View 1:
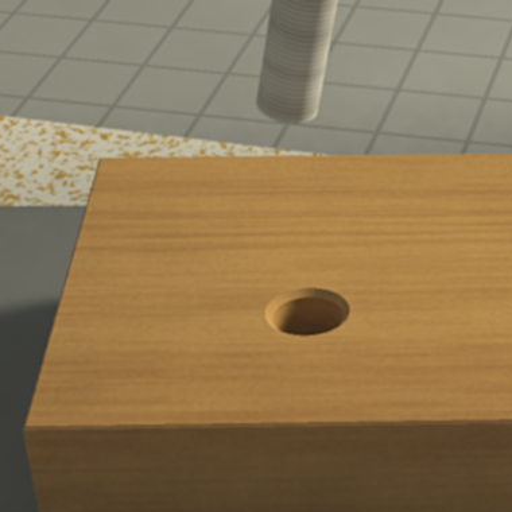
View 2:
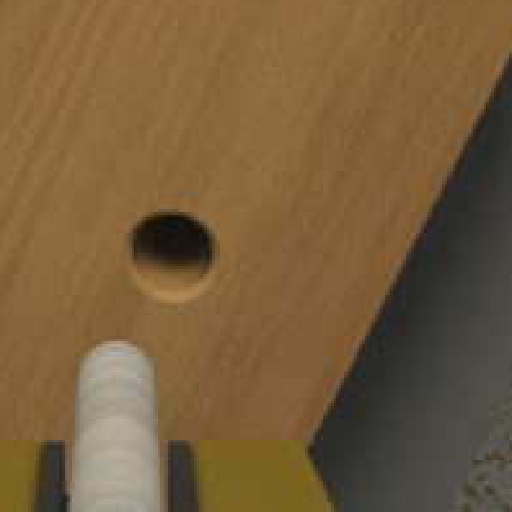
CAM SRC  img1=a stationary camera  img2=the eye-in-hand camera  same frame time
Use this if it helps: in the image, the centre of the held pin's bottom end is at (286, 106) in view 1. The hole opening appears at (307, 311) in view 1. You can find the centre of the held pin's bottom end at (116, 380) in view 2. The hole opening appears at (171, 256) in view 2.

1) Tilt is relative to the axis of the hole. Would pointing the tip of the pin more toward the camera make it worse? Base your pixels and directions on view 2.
No
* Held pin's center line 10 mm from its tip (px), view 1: (299, 31)
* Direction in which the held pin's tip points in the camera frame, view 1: [-0.21, 0.75, 0.62]
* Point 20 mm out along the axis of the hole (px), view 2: (153, 344)
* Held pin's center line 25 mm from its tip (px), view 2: (116, 486)
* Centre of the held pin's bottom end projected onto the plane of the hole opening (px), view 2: (146, 254)
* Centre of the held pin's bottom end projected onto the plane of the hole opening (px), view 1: (300, 300)

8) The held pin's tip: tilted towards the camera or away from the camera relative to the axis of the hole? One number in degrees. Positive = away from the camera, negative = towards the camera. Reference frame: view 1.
3

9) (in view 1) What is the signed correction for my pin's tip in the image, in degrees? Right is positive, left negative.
12°

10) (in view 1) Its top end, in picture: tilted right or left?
right
